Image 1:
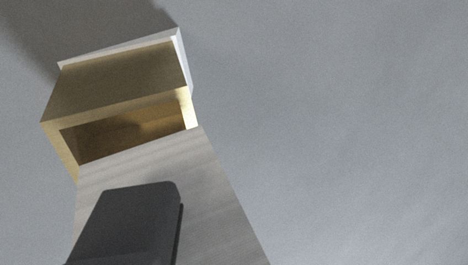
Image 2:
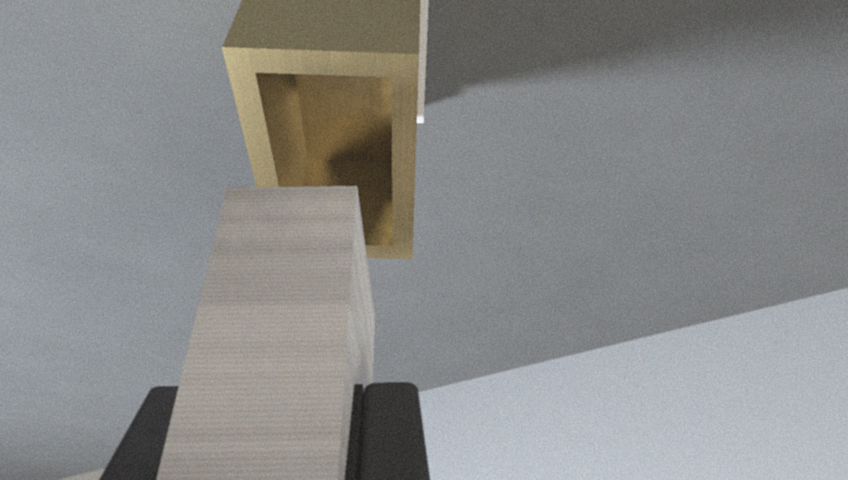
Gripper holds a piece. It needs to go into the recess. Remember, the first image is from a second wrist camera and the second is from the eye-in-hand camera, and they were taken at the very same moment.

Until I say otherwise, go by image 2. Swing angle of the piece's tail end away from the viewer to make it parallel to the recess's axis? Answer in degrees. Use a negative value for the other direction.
-4
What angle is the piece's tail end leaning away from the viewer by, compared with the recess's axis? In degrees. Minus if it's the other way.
4
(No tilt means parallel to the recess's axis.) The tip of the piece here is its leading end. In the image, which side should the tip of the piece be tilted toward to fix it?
Right
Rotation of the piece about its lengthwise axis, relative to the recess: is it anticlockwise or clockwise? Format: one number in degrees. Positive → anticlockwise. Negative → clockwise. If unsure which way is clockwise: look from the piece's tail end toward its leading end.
2
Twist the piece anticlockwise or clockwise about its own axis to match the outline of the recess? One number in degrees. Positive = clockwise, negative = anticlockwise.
2
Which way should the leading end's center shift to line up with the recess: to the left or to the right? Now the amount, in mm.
1 mm right
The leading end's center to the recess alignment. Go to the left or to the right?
Right
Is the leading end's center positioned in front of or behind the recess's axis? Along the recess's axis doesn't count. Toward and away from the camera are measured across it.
Behind
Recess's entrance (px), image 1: [130, 138]
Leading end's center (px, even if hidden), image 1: [151, 166]
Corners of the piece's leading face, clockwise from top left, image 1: [82, 165], [199, 125], [211, 166], [106, 205]
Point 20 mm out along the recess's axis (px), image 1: [130, 172]
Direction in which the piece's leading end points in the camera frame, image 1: [-0.32, -0.50, 0.80]
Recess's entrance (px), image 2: [333, 171]
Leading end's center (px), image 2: [312, 259]
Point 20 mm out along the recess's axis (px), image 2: [321, 252]
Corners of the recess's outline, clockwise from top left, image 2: [255, 72], [391, 77], [392, 246], [290, 243]
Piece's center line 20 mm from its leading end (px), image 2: [300, 360]
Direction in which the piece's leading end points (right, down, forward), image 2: [-0.02, -0.80, 0.60]
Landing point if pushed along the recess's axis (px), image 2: [323, 196]
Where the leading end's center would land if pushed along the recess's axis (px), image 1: [149, 139]
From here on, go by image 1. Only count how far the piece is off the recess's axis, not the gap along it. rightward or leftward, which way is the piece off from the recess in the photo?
rightward
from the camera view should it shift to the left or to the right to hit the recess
to the left
